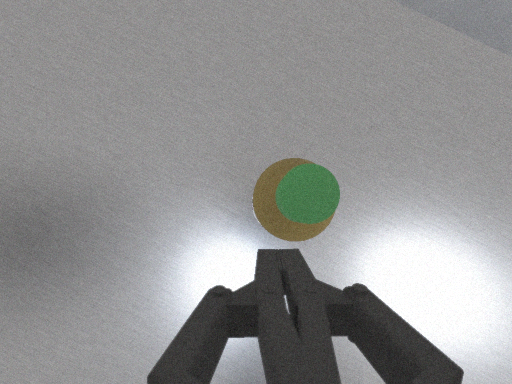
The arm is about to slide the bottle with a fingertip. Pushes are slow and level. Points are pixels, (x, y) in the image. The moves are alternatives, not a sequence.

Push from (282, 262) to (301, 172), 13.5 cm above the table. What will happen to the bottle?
It starts to tip over.

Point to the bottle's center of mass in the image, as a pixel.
(286, 202)

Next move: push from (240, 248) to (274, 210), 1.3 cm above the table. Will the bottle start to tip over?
No.
